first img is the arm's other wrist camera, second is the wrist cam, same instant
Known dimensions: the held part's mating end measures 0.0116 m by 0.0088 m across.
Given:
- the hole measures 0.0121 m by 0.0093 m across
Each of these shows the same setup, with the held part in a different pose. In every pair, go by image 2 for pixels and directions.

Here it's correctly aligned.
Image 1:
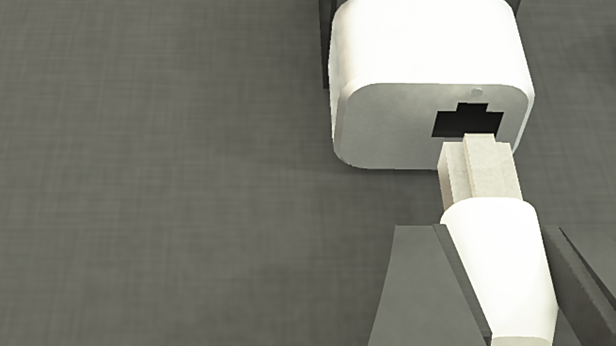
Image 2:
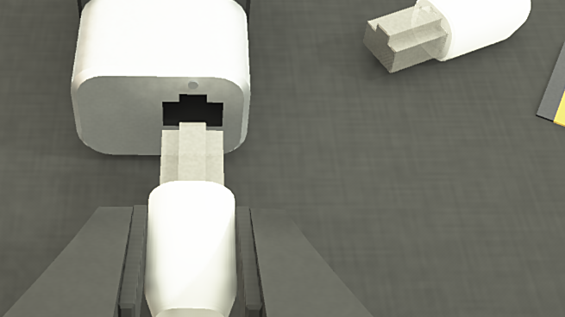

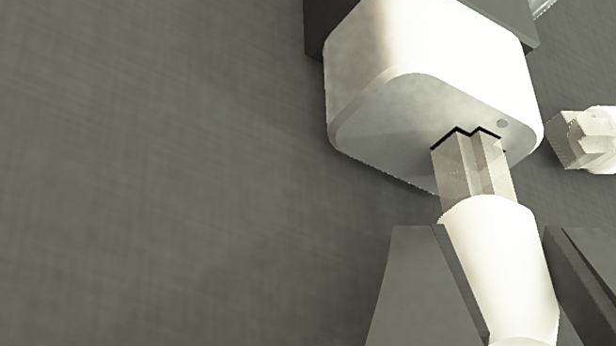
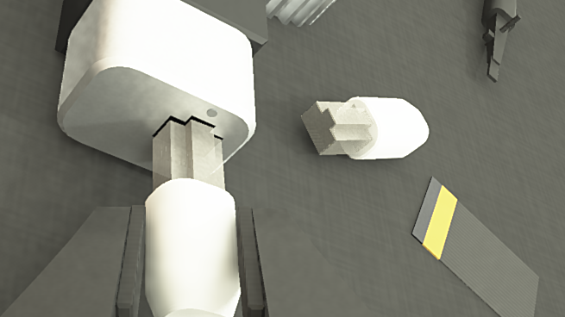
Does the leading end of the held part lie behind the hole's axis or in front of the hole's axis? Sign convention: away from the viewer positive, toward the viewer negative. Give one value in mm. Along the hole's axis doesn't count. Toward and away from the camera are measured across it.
-0.1
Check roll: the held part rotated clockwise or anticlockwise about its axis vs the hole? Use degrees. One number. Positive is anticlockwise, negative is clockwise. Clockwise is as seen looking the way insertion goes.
0

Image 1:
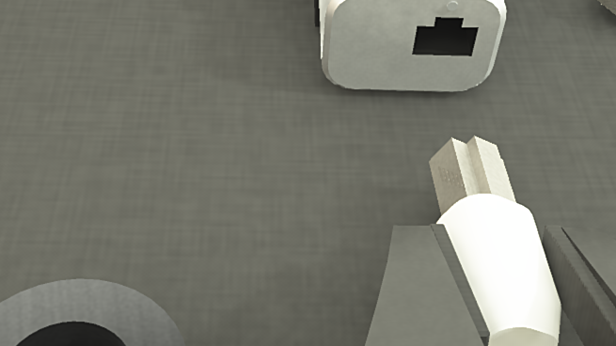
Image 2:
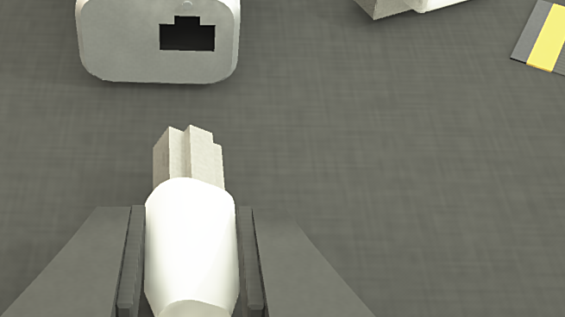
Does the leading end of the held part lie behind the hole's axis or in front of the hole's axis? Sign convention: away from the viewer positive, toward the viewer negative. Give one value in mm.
+4.3
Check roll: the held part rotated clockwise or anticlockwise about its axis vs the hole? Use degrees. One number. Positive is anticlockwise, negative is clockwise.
-29

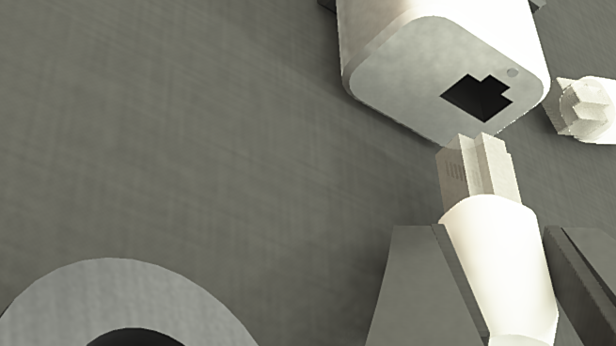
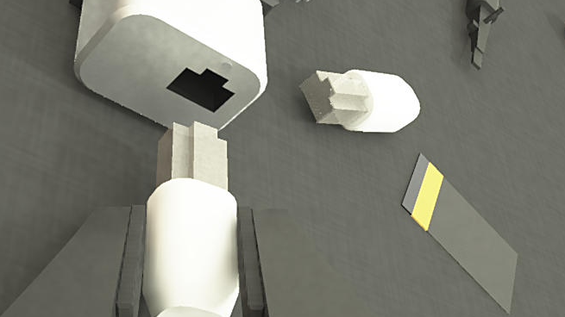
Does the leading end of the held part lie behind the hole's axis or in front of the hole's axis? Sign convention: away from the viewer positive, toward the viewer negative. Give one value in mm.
+3.4
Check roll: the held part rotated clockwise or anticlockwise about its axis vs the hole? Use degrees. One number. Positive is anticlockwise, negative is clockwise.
+8
